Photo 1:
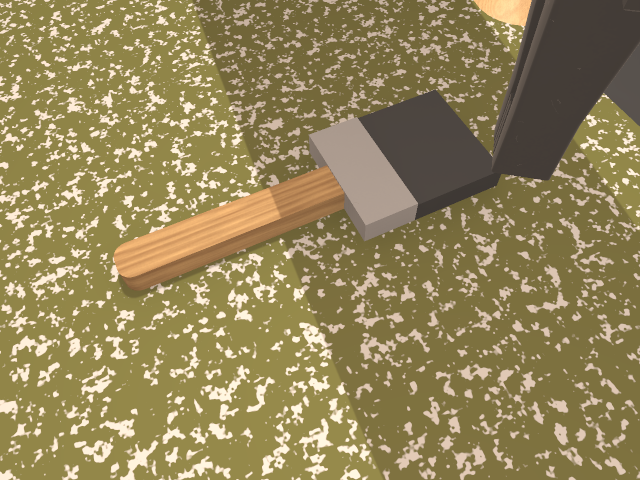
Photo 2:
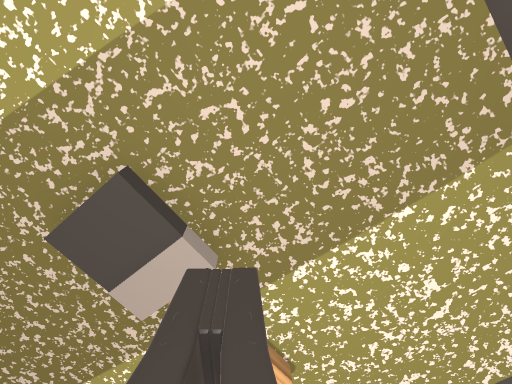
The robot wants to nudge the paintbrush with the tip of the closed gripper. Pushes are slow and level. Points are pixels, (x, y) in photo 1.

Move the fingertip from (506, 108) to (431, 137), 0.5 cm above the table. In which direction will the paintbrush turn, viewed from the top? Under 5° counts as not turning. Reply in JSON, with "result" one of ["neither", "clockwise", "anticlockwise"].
{"result": "neither"}
